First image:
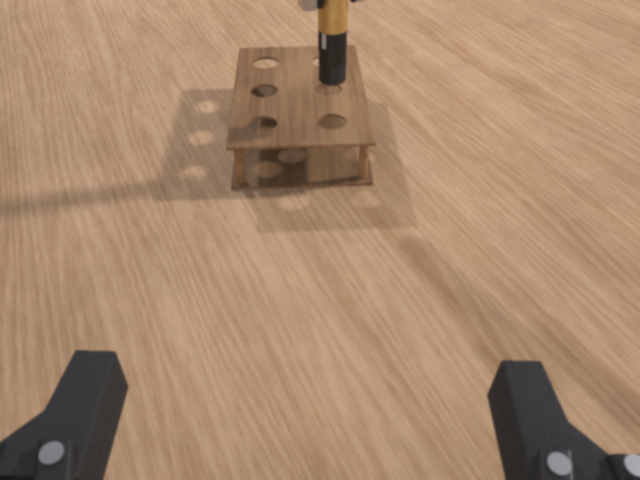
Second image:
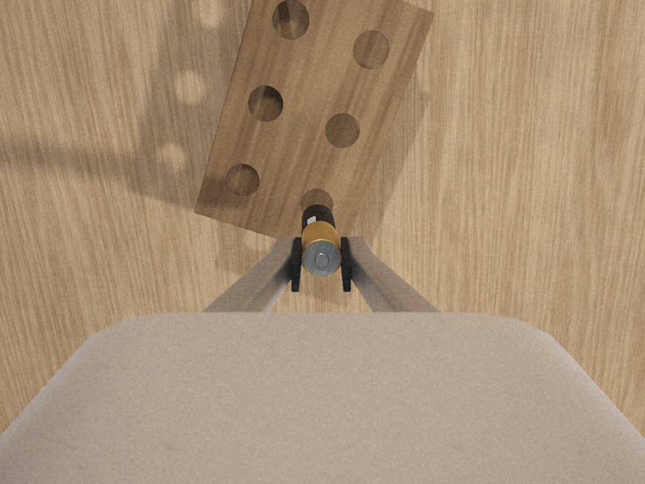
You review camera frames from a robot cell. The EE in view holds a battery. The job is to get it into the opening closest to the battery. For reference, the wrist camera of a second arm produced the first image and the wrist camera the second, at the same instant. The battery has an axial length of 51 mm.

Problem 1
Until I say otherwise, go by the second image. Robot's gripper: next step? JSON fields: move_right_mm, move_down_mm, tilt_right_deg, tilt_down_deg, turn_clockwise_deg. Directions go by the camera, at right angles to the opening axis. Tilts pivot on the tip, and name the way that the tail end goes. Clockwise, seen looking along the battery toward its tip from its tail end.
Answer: {"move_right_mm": 0.0, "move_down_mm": -0.3, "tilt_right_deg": 0, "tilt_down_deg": 0, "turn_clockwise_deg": 0}
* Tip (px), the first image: x=332, y=79
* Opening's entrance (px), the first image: x=331, y=121
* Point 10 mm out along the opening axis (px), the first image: x=331, y=105
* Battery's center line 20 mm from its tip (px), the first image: x=332, y=42
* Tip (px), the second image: x=317, y=219
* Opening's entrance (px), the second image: x=316, y=204
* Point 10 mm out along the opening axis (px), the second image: x=316, y=210
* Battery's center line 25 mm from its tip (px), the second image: x=319, y=236
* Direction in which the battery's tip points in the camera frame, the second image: [-0.03, -0.31, 0.95]
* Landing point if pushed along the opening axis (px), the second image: x=316, y=205
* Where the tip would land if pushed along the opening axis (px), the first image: x=331, y=121
